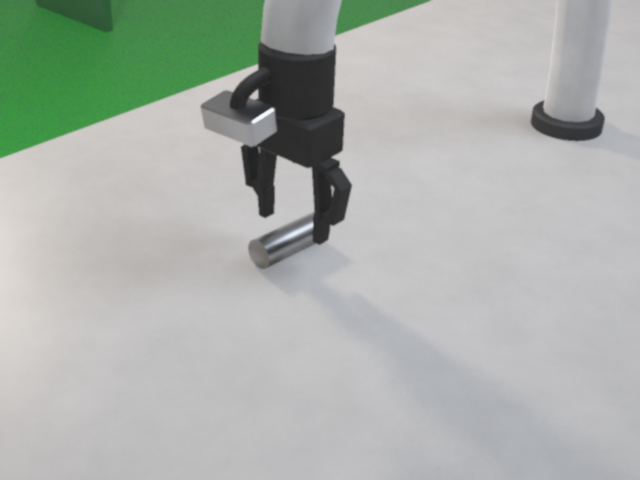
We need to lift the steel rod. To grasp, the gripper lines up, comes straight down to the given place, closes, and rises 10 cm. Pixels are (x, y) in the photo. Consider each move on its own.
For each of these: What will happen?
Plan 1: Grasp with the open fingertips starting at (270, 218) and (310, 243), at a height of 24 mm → It slips out of the fingers as they lift.
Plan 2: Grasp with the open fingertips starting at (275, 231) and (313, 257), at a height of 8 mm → It's held firmly, and lifts cleanly.
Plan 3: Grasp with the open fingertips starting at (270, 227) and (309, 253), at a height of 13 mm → It's held firmly, and lifts cleanly.
